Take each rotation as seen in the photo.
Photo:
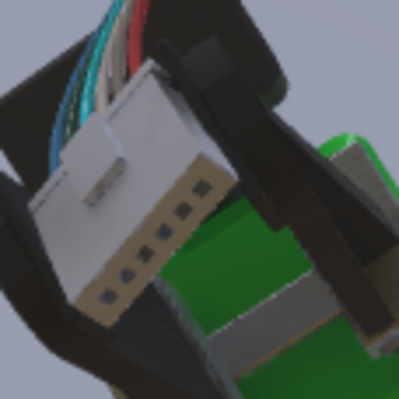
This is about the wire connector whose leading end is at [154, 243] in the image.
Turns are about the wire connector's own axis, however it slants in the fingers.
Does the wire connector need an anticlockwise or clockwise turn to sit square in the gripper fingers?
clockwise
